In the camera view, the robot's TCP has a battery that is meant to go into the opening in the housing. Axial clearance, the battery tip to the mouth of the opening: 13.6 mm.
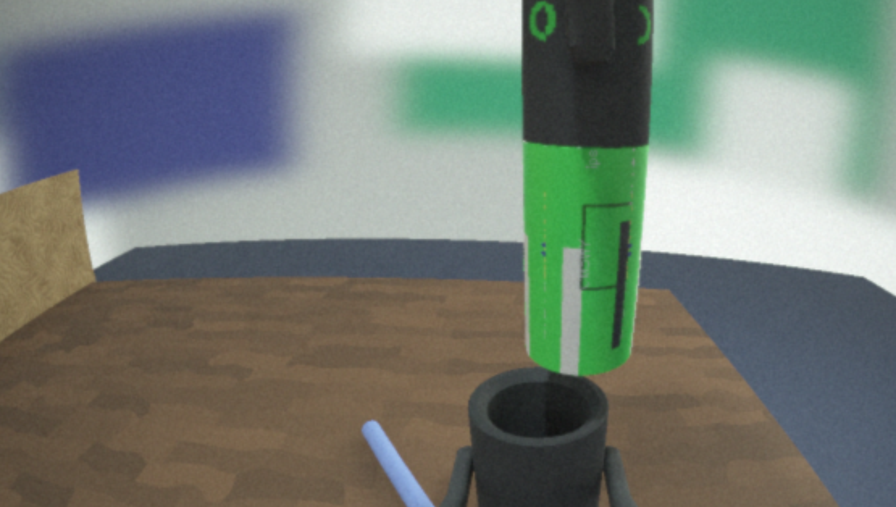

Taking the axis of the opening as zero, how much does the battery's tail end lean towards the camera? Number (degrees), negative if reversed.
+4

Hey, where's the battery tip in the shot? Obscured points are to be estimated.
(578, 346)

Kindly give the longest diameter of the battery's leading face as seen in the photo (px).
105 px

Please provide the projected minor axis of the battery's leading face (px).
55 px

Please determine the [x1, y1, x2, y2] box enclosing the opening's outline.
[486, 374, 590, 431]

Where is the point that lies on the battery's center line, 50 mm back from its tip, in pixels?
(586, 82)

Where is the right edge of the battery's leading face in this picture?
(630, 348)

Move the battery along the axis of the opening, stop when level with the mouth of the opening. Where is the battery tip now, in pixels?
(575, 403)

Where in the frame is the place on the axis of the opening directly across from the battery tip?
(538, 343)

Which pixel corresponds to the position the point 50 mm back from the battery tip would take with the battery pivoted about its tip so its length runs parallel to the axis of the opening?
(585, 83)
